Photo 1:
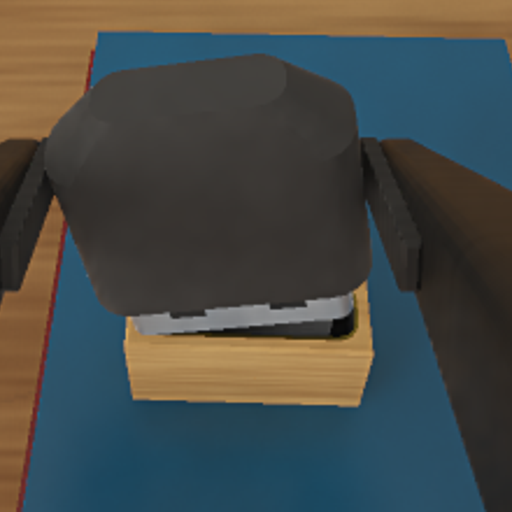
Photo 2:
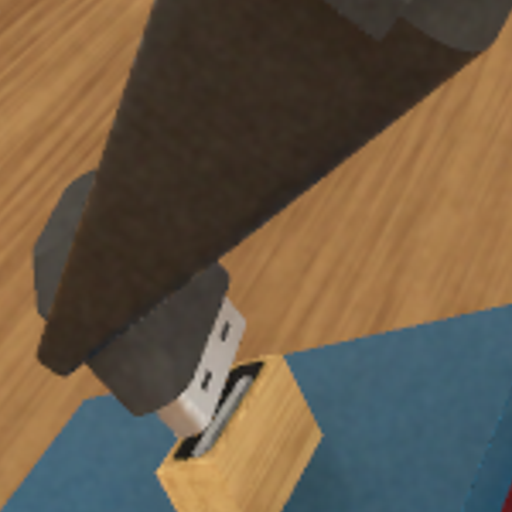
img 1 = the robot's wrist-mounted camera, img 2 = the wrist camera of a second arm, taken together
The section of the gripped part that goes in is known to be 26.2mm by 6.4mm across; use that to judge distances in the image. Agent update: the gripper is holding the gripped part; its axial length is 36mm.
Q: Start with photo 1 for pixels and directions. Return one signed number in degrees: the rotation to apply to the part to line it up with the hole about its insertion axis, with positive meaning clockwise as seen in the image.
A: 2
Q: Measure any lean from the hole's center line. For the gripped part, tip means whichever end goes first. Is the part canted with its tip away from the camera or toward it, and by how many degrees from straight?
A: Tip toward the camera, 8°
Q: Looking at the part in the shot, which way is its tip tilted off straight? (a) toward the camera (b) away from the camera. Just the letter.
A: a
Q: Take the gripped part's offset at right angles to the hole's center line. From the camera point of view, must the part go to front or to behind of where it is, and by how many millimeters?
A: To behind, 2.3 mm
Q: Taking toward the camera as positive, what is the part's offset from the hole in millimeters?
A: 2.3 mm
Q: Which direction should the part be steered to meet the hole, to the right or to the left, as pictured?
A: It should be steered to the right.
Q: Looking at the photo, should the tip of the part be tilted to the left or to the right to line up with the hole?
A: To the left.
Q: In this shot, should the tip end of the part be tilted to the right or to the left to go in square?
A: It should be tilted to the left.
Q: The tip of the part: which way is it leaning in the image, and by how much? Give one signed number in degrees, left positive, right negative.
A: -10°
